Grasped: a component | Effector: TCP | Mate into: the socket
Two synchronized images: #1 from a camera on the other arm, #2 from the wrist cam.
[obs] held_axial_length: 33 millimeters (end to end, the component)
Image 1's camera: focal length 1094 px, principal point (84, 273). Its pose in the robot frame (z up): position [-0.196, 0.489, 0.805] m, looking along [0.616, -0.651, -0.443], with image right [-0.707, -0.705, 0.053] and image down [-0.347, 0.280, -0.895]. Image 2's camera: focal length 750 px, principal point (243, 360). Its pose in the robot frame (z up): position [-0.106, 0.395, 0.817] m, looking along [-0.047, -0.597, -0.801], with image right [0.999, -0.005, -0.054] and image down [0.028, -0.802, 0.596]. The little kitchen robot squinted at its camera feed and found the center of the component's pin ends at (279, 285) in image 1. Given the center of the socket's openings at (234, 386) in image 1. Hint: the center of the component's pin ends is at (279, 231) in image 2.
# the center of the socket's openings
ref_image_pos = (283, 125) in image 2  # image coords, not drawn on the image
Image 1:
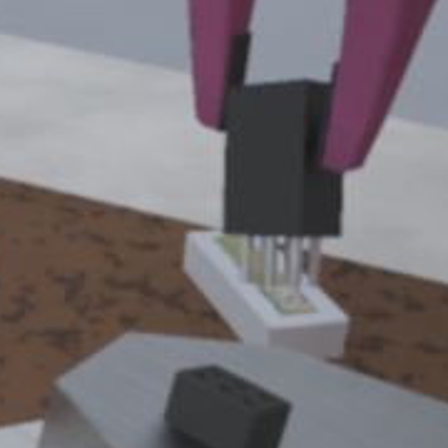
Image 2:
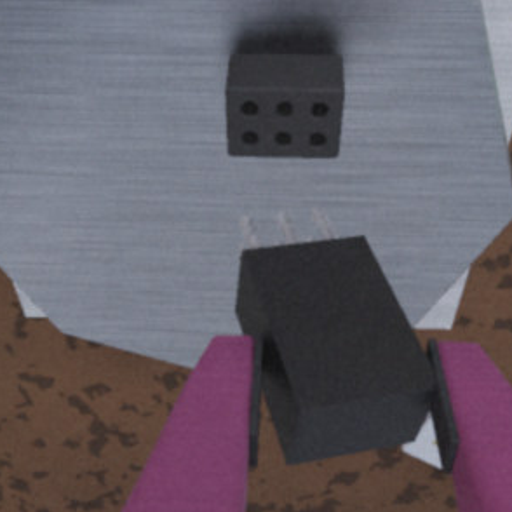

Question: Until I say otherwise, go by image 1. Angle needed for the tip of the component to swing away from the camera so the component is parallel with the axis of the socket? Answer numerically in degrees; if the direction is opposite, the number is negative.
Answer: 9.5

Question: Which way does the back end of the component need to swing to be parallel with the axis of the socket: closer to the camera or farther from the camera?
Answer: Closer

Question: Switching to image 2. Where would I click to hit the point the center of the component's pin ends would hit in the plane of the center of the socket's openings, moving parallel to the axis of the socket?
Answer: (282, 149)

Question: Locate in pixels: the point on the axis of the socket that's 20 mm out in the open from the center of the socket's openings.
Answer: (280, 216)

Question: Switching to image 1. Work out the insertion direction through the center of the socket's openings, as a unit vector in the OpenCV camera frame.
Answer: [-0.24, 0.94, 0.25]

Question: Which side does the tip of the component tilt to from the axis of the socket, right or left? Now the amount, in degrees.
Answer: Right, 14.9°

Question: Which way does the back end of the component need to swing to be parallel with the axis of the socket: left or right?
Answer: Right

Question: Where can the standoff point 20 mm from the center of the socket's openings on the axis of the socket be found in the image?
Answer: (268, 275)

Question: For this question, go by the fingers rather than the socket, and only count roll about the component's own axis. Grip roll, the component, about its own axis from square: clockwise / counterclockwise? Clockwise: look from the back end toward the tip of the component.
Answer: Clockwise

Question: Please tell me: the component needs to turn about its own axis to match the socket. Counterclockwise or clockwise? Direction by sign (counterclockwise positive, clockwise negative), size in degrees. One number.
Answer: 5.7

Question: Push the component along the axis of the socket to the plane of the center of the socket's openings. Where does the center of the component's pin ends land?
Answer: (249, 384)

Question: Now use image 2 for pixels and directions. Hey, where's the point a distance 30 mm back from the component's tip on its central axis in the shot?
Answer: (353, 406)

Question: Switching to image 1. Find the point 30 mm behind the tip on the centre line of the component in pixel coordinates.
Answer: (285, 104)

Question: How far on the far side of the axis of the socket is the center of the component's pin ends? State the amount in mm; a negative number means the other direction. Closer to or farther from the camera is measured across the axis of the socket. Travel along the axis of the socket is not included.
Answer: 3.7

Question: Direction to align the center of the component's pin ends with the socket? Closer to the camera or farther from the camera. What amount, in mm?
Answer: Closer, 3.7 mm

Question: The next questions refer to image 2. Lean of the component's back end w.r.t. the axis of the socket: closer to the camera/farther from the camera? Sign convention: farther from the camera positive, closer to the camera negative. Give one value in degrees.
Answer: 0.5
